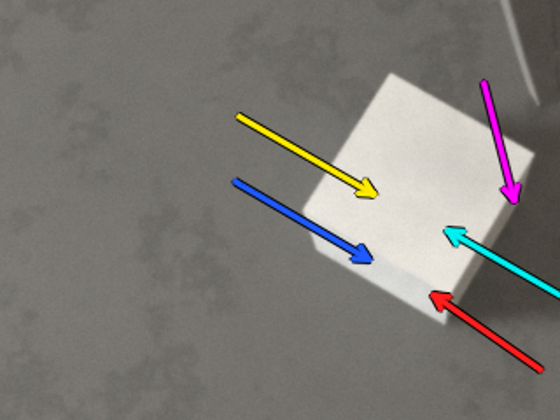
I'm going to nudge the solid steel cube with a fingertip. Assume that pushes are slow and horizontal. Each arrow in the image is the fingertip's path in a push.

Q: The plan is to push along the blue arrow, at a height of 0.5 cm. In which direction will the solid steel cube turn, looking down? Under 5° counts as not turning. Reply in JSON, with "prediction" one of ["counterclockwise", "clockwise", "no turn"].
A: {"prediction": "counterclockwise"}
